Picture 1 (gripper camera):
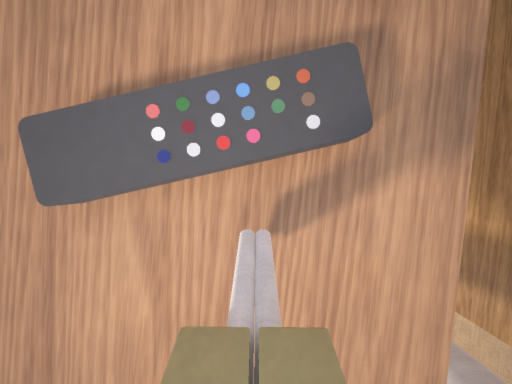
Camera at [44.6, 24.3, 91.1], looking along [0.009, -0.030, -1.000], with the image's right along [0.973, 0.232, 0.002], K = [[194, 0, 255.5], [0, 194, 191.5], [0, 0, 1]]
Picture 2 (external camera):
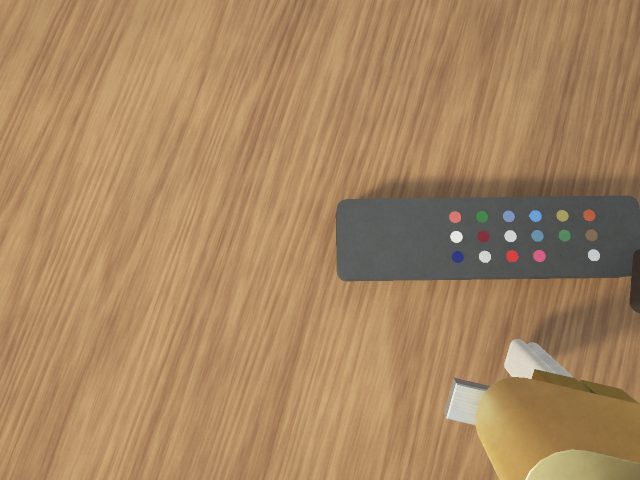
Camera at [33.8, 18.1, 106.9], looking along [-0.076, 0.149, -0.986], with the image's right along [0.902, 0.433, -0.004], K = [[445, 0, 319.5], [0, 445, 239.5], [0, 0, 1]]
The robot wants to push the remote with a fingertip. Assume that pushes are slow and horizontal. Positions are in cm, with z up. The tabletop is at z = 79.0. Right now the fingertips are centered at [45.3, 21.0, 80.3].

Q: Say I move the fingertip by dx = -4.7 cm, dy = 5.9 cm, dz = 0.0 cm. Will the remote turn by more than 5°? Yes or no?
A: No

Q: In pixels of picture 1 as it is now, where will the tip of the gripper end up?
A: [196, 123]

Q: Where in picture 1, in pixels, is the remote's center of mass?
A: [201, 130]

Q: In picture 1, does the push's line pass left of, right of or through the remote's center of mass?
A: Through it

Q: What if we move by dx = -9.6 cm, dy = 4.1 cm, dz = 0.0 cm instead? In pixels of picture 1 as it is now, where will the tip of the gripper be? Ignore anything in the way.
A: [104, 133]

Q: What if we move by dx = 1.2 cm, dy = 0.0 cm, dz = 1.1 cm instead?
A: [277, 256]

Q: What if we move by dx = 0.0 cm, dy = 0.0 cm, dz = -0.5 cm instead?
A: [255, 242]
